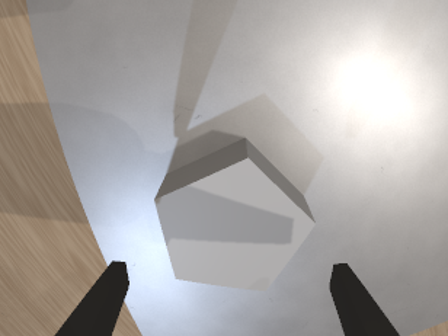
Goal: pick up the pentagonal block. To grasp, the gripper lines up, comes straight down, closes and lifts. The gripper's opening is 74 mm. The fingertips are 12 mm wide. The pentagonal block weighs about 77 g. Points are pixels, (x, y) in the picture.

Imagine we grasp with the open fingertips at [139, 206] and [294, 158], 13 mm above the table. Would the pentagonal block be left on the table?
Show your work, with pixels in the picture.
Way in: clear.
The fingers overlap it by 14 mm from their tips.
Width at the pads: 52 mm
Once gripped, the pads press on it about 20° from head-on.
Weight: about 77 g
Center of mass: [231, 219], 19 mm horizontally from the middle of where it's gripped
The pads can hold that.
Answer: No.
